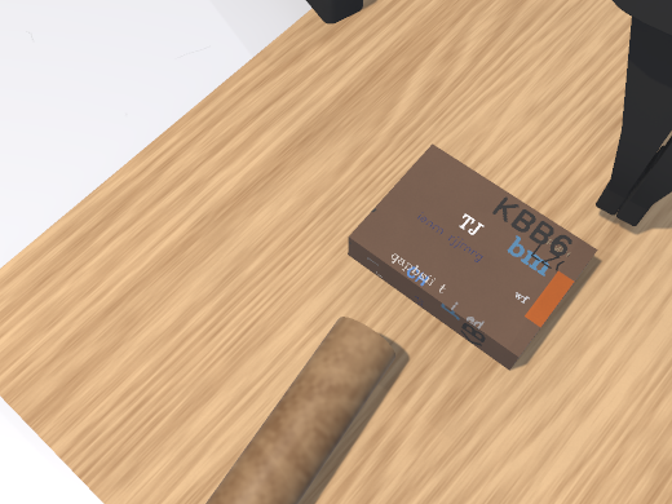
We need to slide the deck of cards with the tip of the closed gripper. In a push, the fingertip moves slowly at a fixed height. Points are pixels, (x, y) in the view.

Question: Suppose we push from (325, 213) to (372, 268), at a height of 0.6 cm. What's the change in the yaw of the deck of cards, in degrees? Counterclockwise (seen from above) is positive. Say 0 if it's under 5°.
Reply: 19
